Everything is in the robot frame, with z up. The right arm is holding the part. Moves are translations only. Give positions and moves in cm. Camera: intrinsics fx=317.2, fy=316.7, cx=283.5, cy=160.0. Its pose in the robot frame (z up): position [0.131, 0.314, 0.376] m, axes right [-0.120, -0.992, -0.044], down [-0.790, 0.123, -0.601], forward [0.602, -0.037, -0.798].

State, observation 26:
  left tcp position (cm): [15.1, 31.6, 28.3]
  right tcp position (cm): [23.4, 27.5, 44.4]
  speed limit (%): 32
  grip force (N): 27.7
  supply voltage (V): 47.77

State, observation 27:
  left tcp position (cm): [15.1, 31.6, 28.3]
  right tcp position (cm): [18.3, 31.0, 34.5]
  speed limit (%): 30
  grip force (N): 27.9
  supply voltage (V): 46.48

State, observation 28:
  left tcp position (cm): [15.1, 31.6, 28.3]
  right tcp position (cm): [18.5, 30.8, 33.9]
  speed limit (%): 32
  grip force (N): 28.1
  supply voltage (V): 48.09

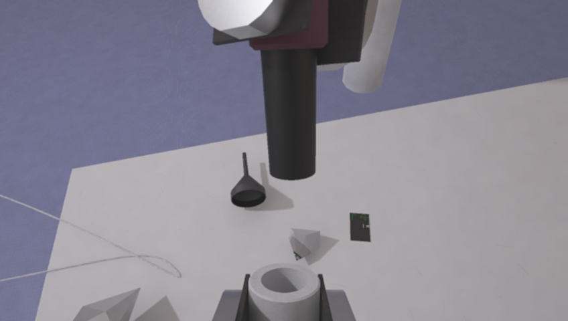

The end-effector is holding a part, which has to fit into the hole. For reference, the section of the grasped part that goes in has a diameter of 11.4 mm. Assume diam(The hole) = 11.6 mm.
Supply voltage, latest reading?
48.09 V

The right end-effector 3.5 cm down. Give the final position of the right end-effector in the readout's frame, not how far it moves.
[18.5, 30.8, 30.4]
